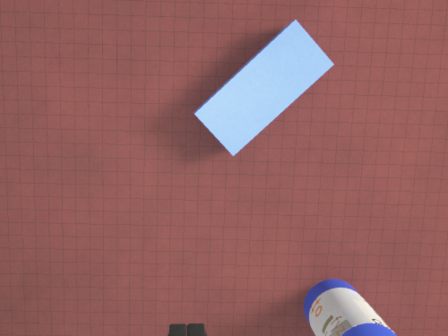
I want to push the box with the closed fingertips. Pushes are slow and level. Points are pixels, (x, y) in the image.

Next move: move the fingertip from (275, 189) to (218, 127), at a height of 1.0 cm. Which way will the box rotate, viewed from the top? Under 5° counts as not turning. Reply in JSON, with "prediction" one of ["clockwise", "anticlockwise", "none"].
{"prediction": "clockwise"}
